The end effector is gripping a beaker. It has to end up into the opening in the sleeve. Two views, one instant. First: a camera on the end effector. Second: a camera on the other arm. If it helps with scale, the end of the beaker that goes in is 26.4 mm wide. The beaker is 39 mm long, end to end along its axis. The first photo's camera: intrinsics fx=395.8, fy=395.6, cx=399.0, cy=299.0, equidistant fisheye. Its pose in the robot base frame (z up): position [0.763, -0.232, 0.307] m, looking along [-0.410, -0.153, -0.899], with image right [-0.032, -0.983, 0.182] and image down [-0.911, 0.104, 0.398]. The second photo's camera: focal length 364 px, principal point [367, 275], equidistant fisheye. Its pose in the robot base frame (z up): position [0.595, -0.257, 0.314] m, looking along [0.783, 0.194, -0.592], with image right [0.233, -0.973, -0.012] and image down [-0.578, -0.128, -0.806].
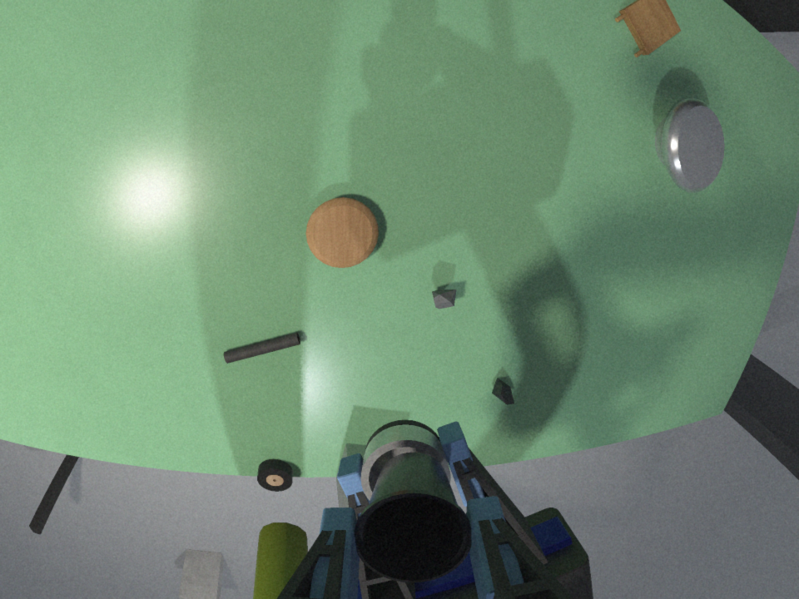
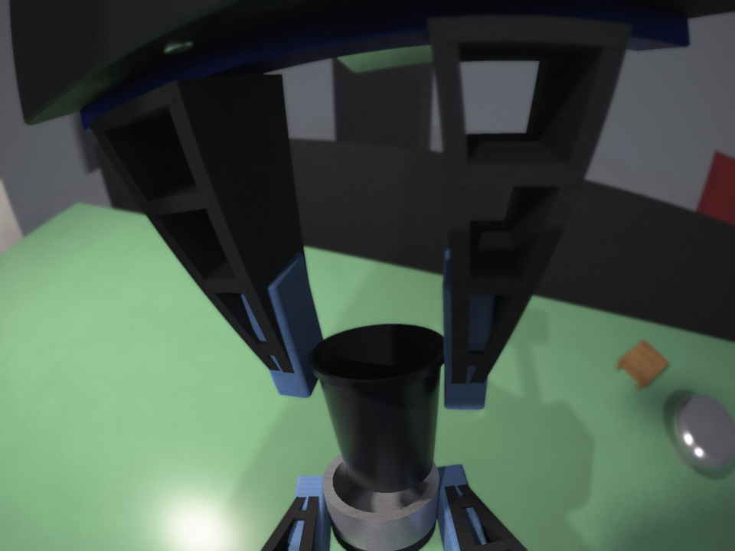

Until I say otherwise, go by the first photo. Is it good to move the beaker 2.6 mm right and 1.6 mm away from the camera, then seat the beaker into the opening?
Not yet. That move goes the wrong way. Swing the beaker's rear end 2° right, pivoting on its leading end. Shift the beaker 2.6 mm left and 1.6 mm away from the camera. Then push it straight in.
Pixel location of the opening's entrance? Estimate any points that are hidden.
[405, 479]
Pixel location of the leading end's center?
[412, 482]
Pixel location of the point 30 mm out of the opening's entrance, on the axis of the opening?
[408, 522]
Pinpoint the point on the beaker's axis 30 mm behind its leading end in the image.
[413, 526]
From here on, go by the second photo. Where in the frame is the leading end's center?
[389, 462]
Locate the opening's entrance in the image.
[380, 477]
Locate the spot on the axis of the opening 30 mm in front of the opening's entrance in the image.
[374, 398]
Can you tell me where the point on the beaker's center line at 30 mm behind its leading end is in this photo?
[380, 377]
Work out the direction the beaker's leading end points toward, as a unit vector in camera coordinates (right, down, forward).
[0.10, 0.97, 0.21]
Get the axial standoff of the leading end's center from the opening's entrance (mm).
5.4 mm
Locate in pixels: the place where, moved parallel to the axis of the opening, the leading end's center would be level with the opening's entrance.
[390, 474]
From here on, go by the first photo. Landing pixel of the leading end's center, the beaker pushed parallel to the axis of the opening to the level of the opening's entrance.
[412, 475]
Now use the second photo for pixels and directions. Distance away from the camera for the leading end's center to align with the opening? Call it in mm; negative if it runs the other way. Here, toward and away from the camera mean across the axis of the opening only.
-0.9
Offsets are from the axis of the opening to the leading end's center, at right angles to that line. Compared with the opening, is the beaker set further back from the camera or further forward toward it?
Further back
